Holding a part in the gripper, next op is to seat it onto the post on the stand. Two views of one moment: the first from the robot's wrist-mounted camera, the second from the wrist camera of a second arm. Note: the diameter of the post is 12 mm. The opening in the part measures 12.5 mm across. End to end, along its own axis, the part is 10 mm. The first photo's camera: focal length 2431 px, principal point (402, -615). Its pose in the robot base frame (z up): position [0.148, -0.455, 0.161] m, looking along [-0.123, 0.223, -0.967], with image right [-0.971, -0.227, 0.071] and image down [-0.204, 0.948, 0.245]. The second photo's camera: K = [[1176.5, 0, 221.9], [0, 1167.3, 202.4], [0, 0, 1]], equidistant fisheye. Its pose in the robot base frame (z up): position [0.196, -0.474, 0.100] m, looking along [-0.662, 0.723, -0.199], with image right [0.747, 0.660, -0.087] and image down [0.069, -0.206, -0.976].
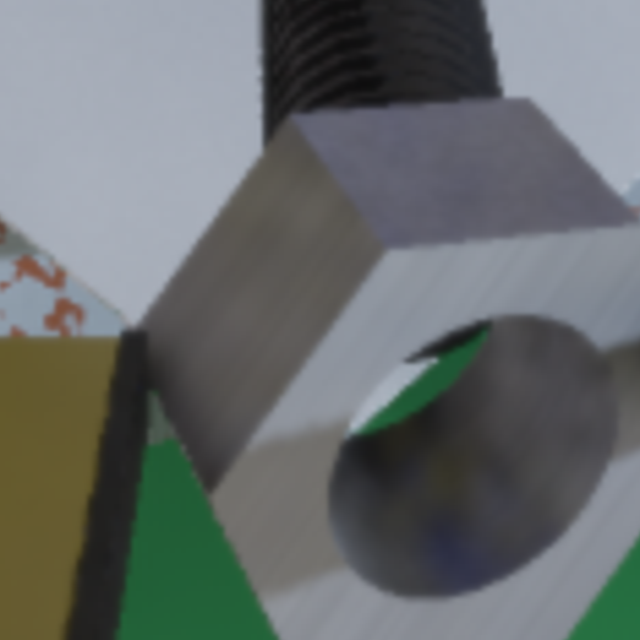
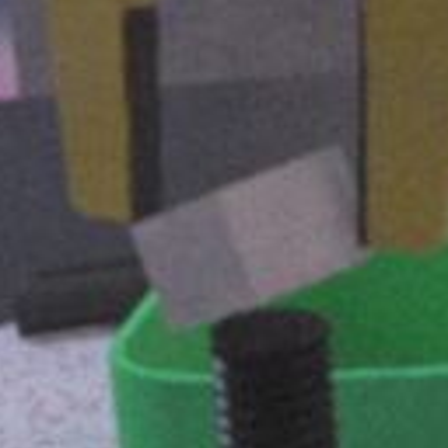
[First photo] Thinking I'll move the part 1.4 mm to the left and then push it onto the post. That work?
No. That move goes the wrong way. Swing the part's back end 20° to the left and 3° nearer to the camera, pivoting on its leading end. Shift the part 1.4 mm to the right. Then guide it straight on.
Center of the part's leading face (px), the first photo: (372, 306)
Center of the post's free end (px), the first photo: (400, 256)
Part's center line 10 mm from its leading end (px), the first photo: (475, 455)
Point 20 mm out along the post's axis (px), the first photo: (439, 583)
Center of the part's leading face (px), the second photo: (278, 286)
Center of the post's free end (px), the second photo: (268, 323)
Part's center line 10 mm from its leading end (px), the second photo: (238, 186)
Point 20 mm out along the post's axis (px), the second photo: (251, 113)
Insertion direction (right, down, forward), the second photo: [0.09, 0.98, 0.20]
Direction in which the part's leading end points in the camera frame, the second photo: [0.37, 0.93, 0.00]
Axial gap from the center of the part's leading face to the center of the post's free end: 3.8 mm
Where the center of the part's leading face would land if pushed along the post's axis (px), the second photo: (281, 325)
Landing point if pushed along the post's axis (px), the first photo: (367, 253)
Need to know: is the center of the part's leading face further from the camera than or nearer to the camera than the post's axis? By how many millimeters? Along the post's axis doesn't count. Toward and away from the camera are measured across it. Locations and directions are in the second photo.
Nearer, 0.8 mm
